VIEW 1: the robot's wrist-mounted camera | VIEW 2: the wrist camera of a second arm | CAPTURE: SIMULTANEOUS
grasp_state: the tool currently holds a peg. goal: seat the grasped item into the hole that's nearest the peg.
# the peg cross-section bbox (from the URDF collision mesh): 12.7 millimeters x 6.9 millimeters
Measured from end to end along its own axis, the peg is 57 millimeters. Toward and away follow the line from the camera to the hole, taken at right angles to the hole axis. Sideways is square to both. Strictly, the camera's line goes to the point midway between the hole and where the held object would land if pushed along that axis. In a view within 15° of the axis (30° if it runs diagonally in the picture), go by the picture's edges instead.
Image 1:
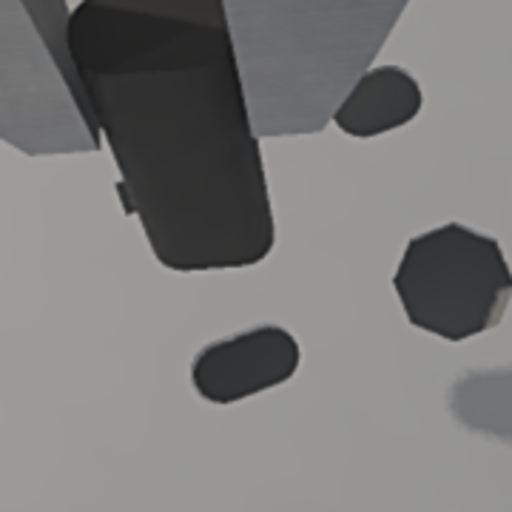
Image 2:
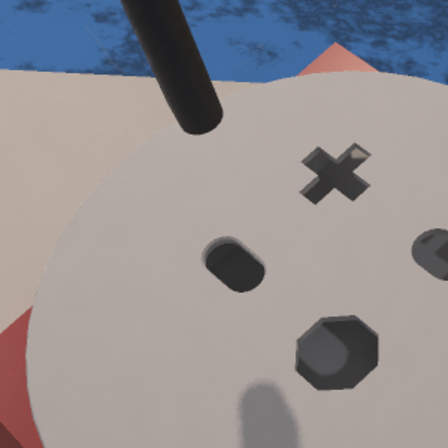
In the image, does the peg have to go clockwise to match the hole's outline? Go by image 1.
No.

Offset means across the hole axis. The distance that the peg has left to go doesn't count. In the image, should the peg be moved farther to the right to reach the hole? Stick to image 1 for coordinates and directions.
Yes

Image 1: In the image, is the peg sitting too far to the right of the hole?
No

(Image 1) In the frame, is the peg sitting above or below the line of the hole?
Above
